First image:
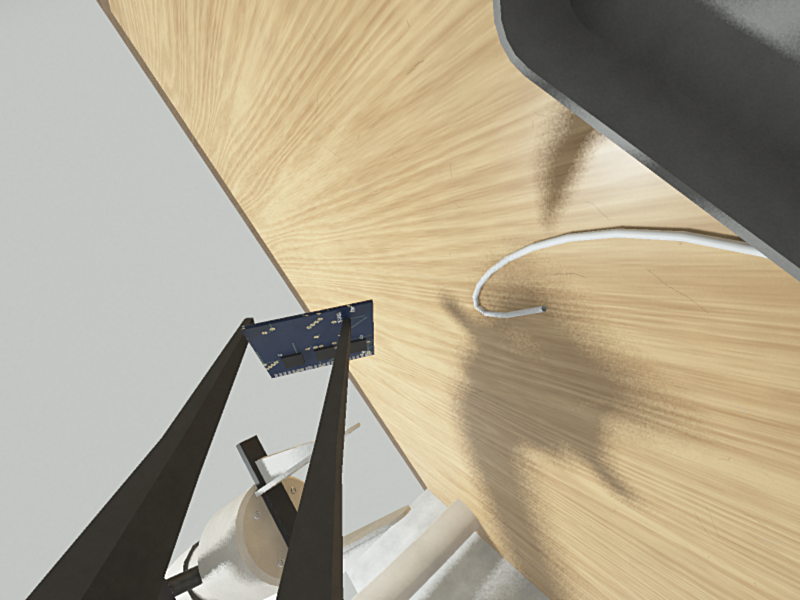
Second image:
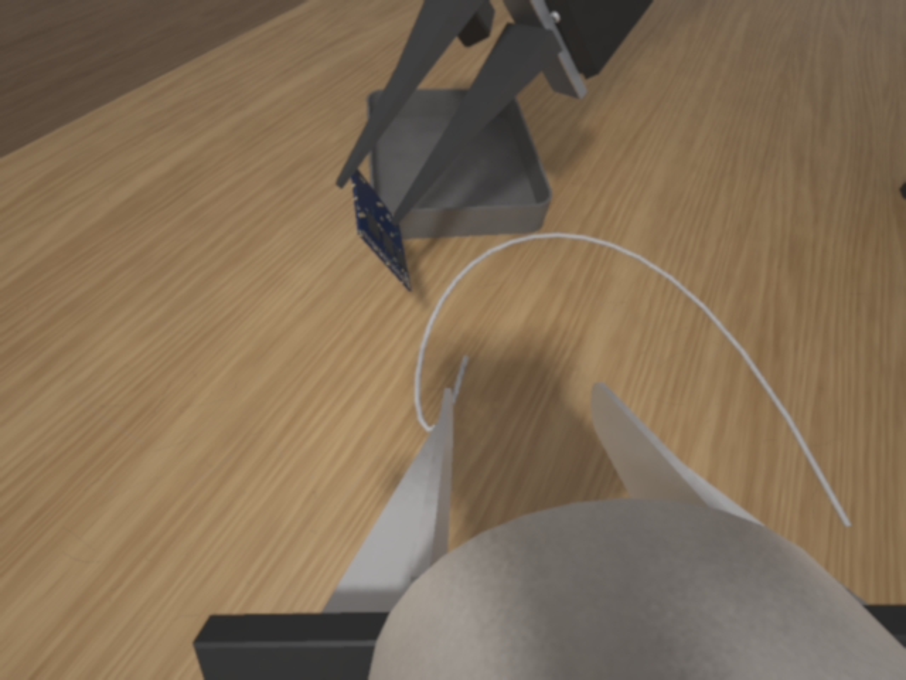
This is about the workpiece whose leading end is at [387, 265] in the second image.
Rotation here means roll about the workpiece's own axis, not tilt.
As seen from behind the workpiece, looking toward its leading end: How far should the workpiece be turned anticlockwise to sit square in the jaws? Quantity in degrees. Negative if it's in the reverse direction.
-15
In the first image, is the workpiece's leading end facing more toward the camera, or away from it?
Away
